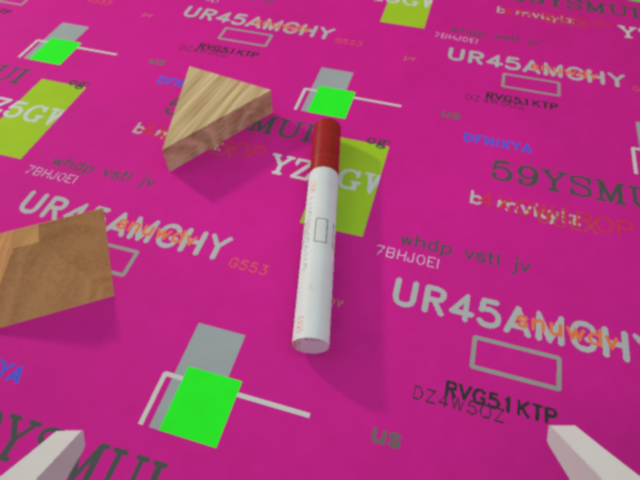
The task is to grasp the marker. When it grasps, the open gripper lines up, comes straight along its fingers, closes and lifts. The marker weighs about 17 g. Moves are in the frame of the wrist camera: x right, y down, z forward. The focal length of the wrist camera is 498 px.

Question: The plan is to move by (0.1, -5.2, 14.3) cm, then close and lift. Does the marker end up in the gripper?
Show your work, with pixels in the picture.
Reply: Open fingertips: (223, 217) and (418, 216)
Their height above the table: 1.6 cm
Way in: clear.
The fingers overlap it by 0.3 cm from their tips.
They meet a corner or a slope.
That's too steep for friction to hold.
Answer: No.

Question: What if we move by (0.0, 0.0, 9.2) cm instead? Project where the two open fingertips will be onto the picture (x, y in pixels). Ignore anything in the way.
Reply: (194, 345) and (441, 342)

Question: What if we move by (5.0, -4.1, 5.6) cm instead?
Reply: (323, 241) and (624, 239)

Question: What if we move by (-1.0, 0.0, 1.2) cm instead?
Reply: (65, 418) and (483, 413)

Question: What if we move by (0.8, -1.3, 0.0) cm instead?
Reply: (122, 374) and (585, 369)
